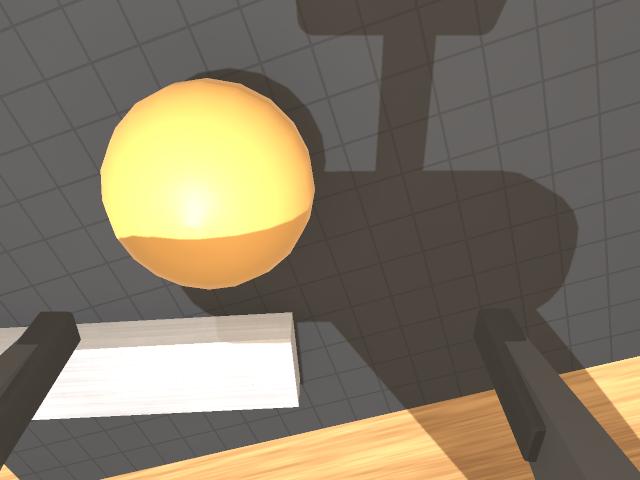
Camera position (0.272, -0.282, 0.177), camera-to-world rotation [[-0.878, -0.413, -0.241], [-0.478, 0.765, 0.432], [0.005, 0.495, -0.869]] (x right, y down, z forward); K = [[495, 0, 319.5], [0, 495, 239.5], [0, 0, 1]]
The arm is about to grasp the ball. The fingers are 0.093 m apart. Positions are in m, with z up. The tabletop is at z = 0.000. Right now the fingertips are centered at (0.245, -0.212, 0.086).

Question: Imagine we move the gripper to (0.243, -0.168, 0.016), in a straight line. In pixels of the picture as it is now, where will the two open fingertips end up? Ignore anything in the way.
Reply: (129, 290) and (363, 289)

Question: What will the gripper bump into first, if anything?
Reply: Nothing

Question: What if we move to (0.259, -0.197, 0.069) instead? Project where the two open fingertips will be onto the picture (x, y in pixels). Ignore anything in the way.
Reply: (37, 305) and (381, 303)

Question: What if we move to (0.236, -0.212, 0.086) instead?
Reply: (118, 341) and (506, 338)

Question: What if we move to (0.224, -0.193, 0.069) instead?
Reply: (156, 360) and (474, 358)

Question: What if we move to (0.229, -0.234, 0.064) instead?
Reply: (198, 237) and (552, 235)

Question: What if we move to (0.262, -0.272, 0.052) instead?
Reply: (138, 28) and (535, 26)

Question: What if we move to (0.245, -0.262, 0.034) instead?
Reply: (202, 84) and (533, 83)
